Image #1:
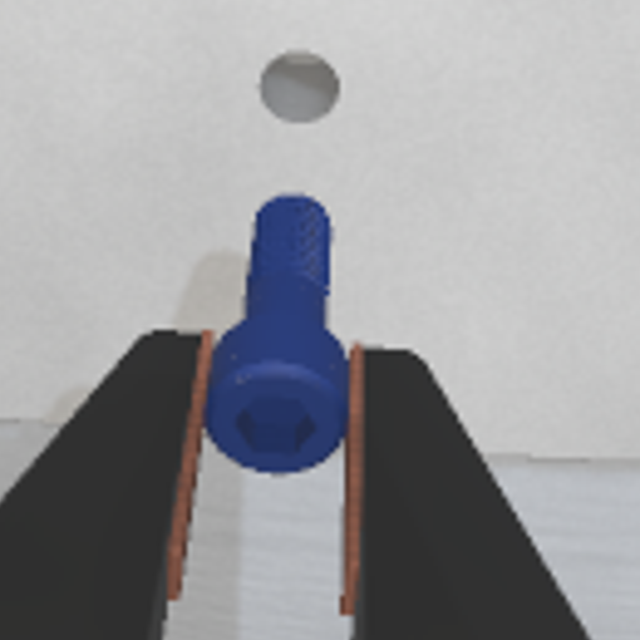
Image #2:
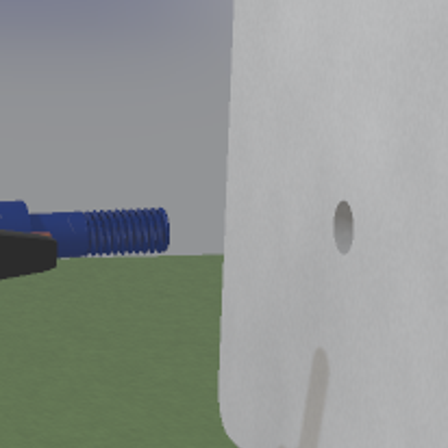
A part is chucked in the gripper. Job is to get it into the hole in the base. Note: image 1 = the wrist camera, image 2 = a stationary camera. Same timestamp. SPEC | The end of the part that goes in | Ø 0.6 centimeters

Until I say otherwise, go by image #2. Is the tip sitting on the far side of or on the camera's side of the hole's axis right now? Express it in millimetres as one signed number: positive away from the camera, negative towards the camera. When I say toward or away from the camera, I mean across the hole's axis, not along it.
-0.4

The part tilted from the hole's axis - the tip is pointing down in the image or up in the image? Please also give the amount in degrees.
up, 2.8°
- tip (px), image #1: (292, 224)
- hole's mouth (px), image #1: (299, 87)
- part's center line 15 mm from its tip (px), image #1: (282, 341)
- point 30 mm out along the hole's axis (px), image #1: (283, 261)
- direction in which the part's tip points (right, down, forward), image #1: [0.05, -0.42, 0.91]
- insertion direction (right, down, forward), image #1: [0.04, -0.37, 0.93]
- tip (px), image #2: (163, 229)
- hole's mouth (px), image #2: (343, 227)
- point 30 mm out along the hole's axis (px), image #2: (118, 227)
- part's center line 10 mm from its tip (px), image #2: (87, 233)
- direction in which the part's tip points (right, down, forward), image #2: [0.99, -0.04, 0.14]
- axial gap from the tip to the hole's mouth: 24.1 mm
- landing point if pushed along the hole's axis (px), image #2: (344, 229)
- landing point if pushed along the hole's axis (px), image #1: (304, 90)

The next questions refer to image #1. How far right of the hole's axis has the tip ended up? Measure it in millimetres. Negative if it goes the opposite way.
0.4

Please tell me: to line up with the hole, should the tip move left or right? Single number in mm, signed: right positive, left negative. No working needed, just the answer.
-0.4
